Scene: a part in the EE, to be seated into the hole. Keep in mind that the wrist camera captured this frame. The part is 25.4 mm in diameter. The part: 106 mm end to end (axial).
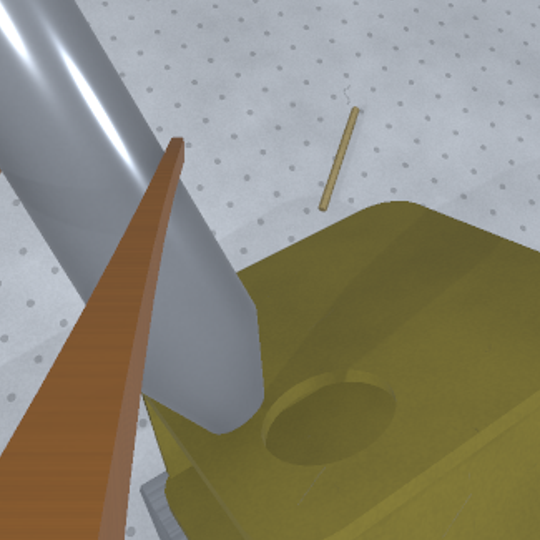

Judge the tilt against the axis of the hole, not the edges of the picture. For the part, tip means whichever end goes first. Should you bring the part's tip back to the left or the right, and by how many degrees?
The left, 13°
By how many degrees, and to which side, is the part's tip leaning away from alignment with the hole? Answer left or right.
13 degrees, right
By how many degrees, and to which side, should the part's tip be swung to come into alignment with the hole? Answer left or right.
13 degrees, left
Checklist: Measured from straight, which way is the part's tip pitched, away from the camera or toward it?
The tip is pitched 4° toward the camera.
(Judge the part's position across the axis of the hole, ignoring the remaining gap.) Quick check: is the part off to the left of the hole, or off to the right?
It's off to the left.
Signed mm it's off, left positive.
16.2 mm
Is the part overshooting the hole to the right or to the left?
left
